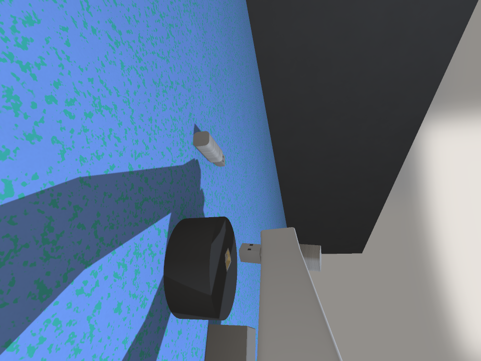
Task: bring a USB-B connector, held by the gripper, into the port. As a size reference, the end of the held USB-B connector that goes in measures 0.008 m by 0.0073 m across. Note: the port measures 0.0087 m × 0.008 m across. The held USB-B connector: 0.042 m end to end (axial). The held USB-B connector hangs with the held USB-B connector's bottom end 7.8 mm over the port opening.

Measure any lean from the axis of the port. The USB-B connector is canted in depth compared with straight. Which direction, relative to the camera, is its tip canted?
Away from the camera
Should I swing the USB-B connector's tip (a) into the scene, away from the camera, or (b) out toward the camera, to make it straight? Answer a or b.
b
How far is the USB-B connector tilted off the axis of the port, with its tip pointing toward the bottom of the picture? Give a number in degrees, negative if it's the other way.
-6
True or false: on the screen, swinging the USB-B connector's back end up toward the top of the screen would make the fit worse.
False
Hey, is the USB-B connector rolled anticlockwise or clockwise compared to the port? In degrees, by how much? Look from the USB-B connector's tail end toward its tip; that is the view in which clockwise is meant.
Hard to tell from this view: probably between 14° clockwise and 17° anticlockwise. I'd look again from closer, or from another side.
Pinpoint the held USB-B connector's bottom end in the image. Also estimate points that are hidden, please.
(241, 251)
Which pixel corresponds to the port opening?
(227, 258)
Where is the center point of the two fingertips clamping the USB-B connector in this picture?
(279, 249)
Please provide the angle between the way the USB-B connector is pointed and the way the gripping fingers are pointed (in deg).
74
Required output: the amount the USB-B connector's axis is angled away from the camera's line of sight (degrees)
70
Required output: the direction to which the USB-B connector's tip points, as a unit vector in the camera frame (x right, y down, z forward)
[-0.93, 0.02, 0.36]
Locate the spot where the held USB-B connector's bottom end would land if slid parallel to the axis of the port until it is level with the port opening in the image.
(227, 251)
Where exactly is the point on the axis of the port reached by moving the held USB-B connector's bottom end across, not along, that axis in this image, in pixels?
(241, 258)
